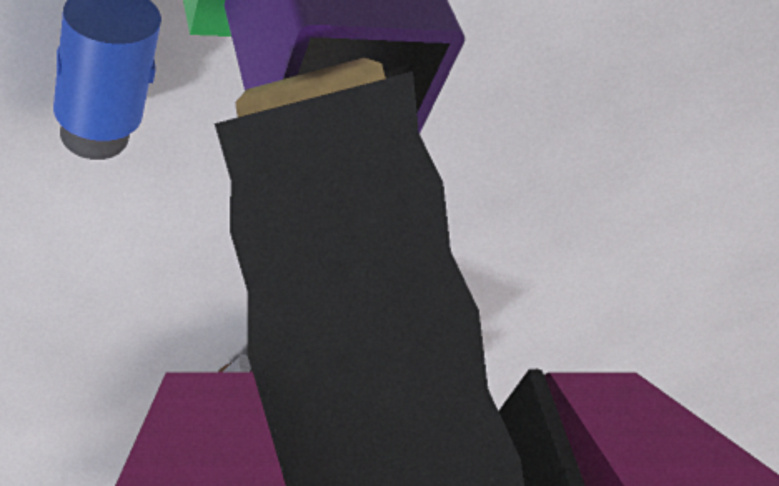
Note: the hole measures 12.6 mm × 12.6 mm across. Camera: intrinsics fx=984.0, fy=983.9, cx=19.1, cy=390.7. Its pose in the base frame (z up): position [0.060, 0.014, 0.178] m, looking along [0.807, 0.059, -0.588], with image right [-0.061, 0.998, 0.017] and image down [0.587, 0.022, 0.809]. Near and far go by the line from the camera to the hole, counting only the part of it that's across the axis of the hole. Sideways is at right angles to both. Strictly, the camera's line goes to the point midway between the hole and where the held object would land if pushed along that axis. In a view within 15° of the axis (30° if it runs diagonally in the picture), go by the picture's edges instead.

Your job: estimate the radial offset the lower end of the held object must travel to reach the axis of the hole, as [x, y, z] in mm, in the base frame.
[-0.1, 4.8, 0.0]

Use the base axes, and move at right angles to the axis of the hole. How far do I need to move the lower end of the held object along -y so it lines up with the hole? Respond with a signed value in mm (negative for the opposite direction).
-4.8

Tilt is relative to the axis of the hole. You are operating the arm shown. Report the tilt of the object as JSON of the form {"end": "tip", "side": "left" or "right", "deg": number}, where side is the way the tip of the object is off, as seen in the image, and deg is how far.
{"end": "tip", "side": "right", "deg": 4}

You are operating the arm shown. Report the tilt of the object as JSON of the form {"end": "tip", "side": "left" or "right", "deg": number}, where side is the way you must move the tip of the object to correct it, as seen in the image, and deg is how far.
{"end": "tip", "side": "left", "deg": 4}

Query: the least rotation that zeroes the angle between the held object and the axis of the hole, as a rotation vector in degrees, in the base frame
[0, -8, 0]

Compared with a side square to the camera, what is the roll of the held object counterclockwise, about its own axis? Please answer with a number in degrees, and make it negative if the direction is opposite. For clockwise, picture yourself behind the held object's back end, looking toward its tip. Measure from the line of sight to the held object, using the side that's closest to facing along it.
-2

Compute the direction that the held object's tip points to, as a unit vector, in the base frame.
[-0.14, -0.01, -0.99]

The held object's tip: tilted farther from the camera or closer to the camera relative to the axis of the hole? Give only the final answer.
Closer

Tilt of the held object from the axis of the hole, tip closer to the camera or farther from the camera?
Closer

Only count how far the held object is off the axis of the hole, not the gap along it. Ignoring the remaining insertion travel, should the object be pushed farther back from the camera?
Yes.

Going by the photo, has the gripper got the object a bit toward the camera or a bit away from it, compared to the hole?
A bit toward the camera, 2.4 mm.

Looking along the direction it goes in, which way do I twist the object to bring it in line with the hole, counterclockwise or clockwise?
Twist it 24° clockwise.
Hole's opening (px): (356, 99)
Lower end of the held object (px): (310, 112)
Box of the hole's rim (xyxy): [272, 36, 450, 154]
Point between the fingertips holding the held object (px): (366, 421)
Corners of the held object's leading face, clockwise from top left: (246, 89), (364, 57), (370, 134), (262, 160)
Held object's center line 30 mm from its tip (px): (370, 403)
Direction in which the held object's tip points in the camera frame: [-0.01, -0.88, 0.47]
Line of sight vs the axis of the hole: 42 deg
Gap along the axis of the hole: 2.0 mm
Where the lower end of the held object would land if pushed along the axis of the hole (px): (306, 98)
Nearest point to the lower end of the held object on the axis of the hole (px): (361, 113)
